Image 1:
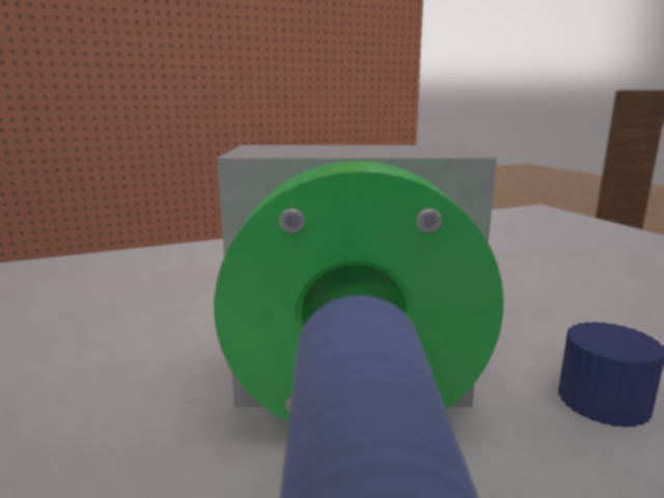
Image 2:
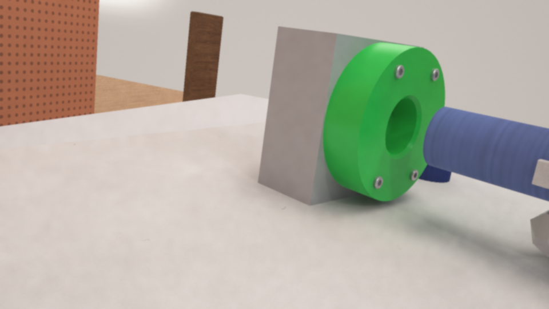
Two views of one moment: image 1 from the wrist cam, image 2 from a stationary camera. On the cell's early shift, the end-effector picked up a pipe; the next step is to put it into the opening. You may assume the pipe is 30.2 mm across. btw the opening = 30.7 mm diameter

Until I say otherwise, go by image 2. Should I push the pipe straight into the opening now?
Yes. It's lined up and straight, so guide it straight in.
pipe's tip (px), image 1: [358, 352]
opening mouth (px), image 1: [354, 317]
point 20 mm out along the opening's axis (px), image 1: [358, 352]
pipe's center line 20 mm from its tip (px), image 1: [364, 399]
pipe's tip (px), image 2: [438, 136]
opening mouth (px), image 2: [404, 127]
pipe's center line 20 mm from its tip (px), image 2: [478, 146]
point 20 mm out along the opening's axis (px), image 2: [439, 136]
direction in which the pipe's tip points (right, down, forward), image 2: [-0.70, -0.26, 0.66]
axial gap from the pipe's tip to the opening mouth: 19.8 mm
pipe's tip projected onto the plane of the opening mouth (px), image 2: [404, 127]
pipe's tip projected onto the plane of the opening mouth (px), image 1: [354, 317]
